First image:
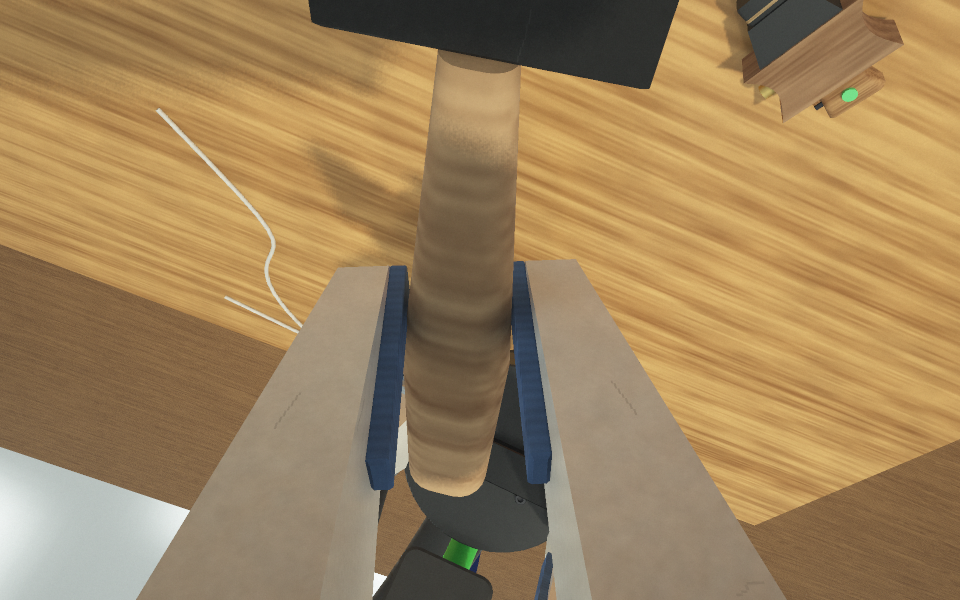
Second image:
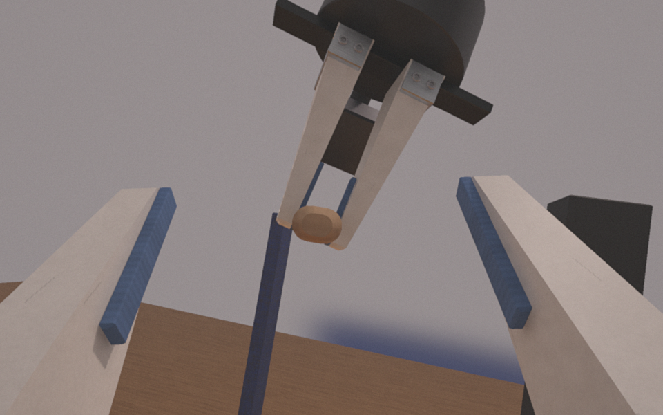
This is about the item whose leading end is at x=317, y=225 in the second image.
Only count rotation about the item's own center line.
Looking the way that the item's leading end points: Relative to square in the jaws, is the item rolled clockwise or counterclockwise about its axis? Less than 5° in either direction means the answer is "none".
Clockwise
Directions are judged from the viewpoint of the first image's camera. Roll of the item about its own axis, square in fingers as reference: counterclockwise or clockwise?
Clockwise
